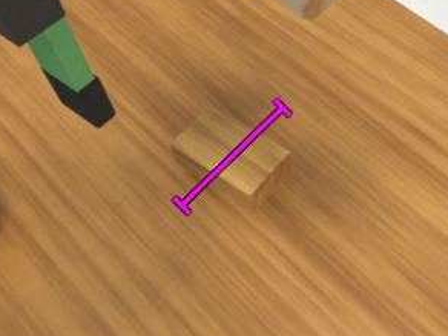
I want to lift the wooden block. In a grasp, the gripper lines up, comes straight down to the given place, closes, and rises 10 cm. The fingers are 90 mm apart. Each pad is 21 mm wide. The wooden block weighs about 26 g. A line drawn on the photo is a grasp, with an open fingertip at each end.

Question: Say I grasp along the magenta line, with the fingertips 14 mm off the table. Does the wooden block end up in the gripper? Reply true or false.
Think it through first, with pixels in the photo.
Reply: Open fingertips: (181, 205) and (282, 107)
Way in: clear.
The fingers overlap it by 4 mm from their tips.
Width at the pads: 36 mm
Once gripped, the pads press on it head-on.
Weight: about 26 g
Center of mass: (231, 157), 3 mm horizontally from the middle of where it's gripped
The pads can hold that.
Answer: true
